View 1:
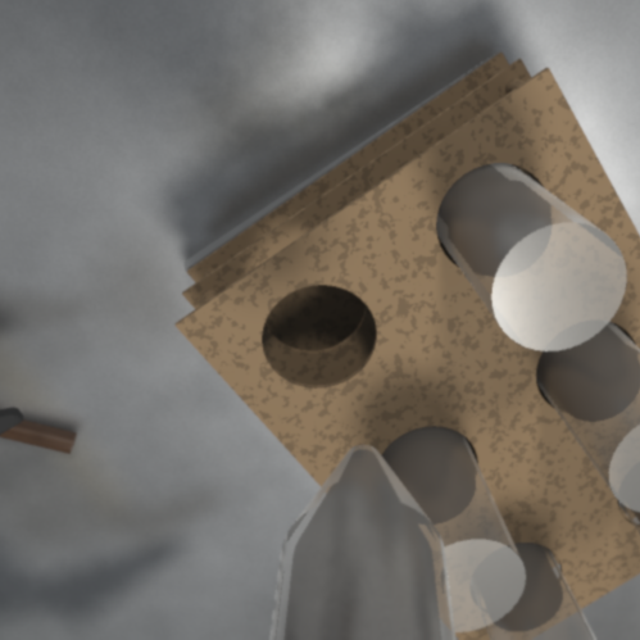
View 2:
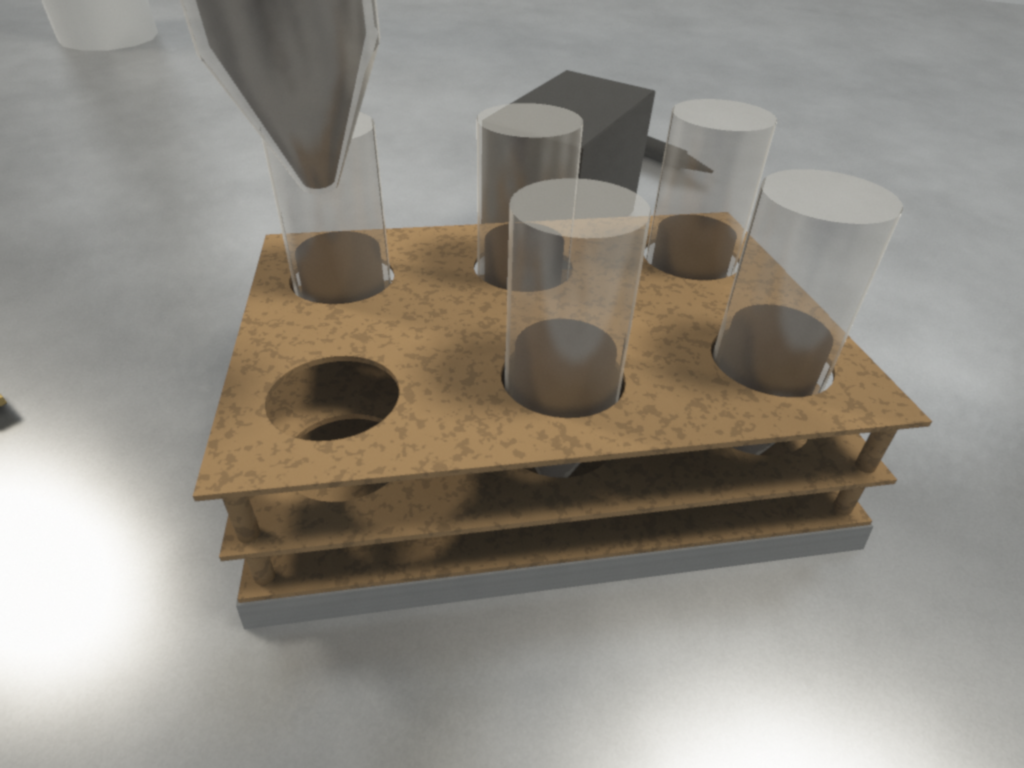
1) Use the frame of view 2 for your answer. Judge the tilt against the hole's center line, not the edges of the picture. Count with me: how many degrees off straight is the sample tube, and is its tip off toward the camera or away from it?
9 degrees, away from the camera.
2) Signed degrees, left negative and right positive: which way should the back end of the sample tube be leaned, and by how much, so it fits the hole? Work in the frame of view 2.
+2°
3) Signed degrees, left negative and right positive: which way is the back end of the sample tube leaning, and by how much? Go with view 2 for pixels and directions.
-2°
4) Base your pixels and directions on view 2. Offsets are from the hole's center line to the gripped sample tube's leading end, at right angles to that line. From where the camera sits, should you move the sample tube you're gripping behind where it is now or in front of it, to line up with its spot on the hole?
In front
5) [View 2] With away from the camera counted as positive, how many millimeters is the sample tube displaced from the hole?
1.9 mm
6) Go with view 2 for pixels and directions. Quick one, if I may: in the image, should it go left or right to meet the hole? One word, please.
left
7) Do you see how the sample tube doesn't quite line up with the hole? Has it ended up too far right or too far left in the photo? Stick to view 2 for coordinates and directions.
It's ended up too far right.
